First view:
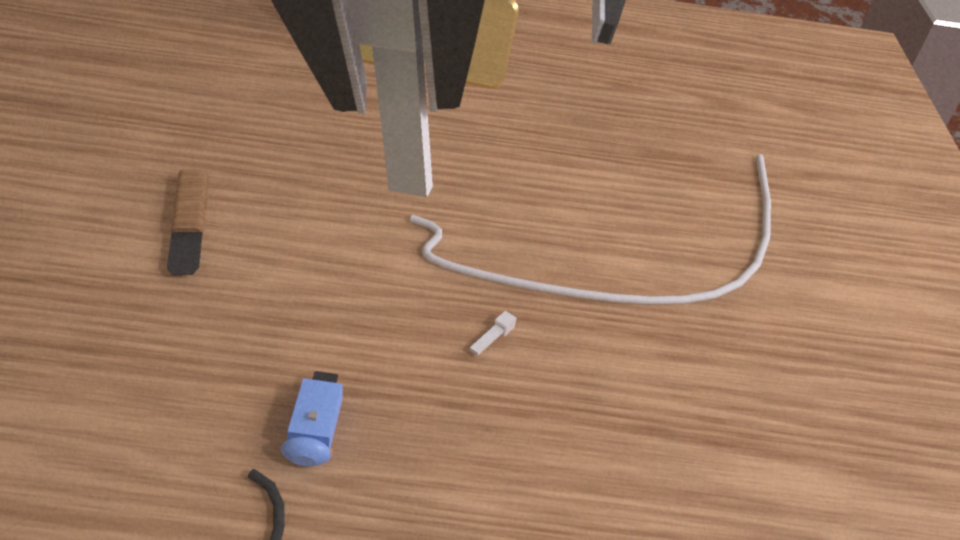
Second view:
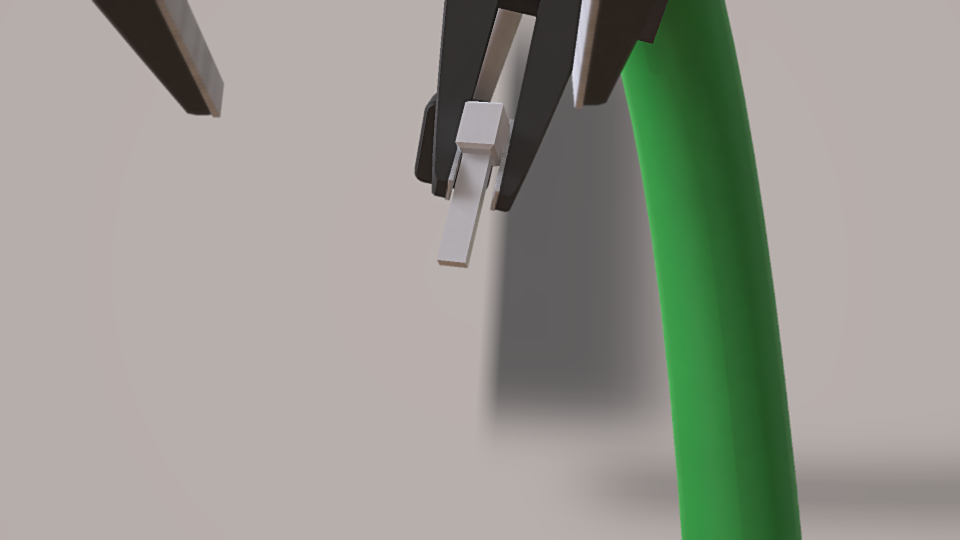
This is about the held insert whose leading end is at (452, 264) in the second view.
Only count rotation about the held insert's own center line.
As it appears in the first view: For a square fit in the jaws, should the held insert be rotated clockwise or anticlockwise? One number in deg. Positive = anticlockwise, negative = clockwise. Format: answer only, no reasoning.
17.7
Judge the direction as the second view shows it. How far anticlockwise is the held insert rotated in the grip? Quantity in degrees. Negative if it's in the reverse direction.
17.7
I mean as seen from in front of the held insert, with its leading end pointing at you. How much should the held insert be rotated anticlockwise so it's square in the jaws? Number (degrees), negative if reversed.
-17.7
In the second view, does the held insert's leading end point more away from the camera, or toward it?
Toward
